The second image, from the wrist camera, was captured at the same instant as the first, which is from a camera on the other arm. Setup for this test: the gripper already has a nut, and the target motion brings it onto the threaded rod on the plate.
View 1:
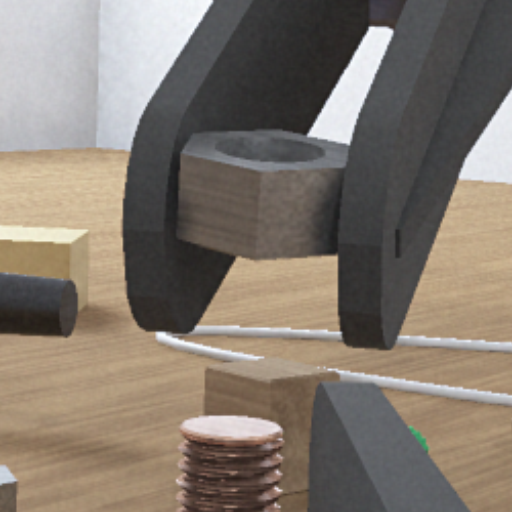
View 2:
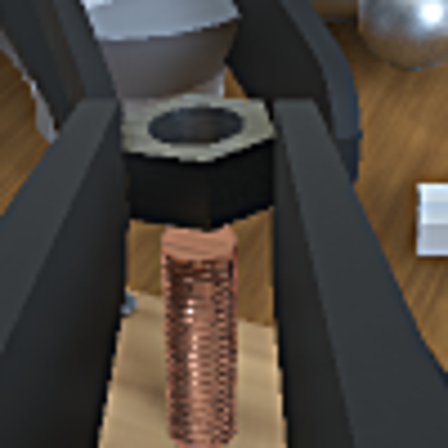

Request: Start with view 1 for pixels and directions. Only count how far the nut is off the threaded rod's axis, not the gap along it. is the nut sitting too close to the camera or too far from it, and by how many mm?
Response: too far from the camera, 13 mm
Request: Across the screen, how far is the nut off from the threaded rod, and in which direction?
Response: 2 mm to the right
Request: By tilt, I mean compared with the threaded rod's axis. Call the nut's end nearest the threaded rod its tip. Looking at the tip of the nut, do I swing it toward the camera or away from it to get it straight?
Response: Toward
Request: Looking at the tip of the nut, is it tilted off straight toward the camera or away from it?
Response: Away
